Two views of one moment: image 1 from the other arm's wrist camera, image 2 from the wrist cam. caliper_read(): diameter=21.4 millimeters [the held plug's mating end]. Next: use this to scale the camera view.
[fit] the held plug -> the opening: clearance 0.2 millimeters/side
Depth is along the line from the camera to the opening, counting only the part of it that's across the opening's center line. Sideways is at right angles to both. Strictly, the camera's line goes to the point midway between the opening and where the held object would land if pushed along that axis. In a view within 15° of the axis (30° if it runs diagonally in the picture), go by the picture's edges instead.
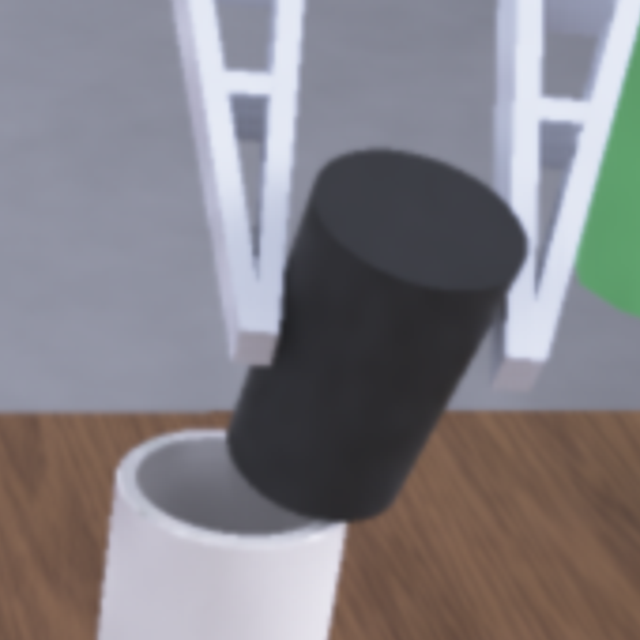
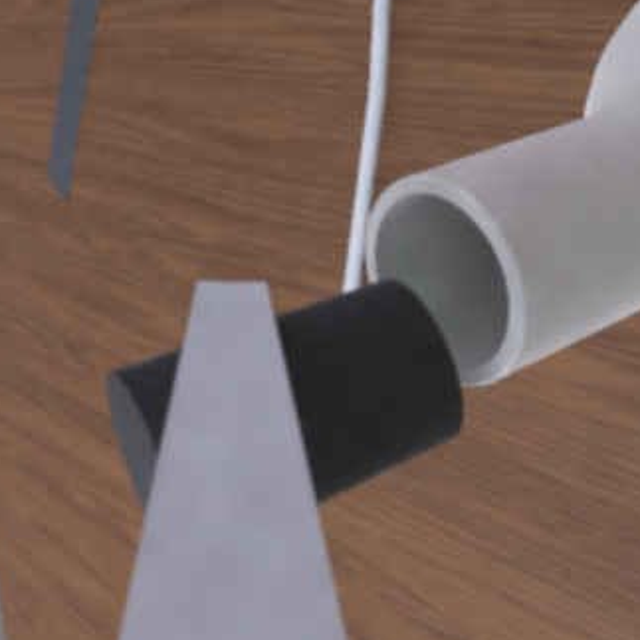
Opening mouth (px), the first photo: (232, 485)
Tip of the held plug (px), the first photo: (313, 457)
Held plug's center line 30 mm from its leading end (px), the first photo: (404, 254)
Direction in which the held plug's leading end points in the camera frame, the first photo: [-0.16, 0.73, 0.67]
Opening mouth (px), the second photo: (438, 282)
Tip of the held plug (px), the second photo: (415, 358)
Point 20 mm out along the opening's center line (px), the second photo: (310, 334)
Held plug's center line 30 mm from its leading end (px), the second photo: (185, 453)
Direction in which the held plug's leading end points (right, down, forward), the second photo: [0.90, -0.29, 0.32]
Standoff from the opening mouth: 4.0 mm
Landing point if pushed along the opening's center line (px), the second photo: (439, 348)
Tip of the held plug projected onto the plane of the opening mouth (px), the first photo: (308, 488)
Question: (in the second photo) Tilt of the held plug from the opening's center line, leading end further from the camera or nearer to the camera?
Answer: Nearer
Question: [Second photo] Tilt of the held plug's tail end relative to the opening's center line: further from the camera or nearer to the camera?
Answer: Further
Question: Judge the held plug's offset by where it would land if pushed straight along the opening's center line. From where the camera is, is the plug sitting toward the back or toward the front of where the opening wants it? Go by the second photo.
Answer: back
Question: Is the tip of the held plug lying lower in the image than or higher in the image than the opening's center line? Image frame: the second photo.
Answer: Lower
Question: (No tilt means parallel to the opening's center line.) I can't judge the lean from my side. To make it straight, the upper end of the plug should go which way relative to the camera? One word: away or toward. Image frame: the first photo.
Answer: away
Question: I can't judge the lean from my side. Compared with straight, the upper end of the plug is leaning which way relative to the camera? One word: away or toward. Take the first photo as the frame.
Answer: toward
